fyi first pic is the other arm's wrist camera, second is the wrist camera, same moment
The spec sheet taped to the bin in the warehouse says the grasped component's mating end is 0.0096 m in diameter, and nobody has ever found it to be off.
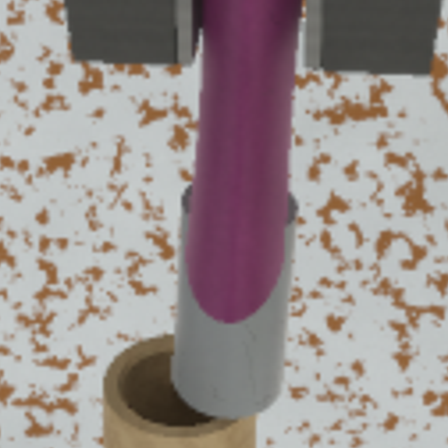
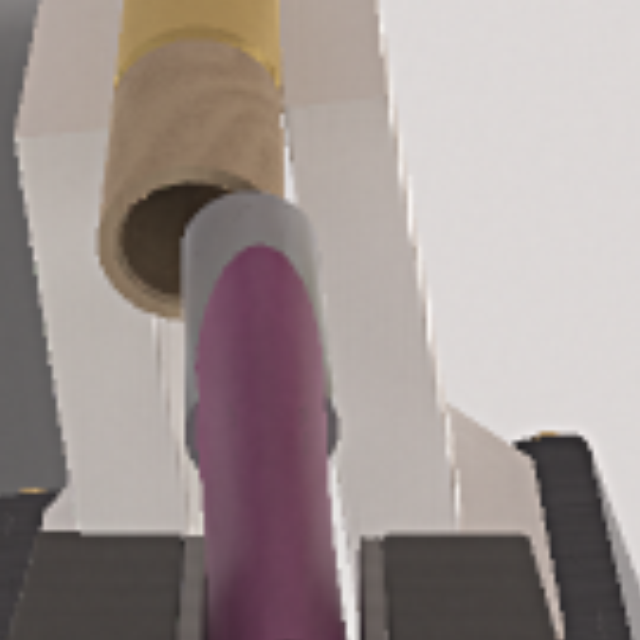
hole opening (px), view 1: (180, 383)
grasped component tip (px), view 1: (227, 382)
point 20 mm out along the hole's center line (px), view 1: (181, 182)
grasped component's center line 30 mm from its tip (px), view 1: (248, 70)
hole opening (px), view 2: (191, 245)
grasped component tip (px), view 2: (249, 245)
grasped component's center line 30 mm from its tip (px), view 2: (272, 592)
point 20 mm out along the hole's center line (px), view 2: (183, 459)
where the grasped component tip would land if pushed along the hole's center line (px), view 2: (249, 241)
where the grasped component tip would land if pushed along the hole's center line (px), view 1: (227, 385)

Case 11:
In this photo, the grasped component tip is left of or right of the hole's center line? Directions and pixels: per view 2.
right

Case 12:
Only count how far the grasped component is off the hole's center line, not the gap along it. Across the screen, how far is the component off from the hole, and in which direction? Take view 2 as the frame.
4.1 mm to the right

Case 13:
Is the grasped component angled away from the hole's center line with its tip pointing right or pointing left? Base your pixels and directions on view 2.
left

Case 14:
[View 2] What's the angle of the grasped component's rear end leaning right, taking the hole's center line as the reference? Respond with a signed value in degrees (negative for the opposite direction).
2

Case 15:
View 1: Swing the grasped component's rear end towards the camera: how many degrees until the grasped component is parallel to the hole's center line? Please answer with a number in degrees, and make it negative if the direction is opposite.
0
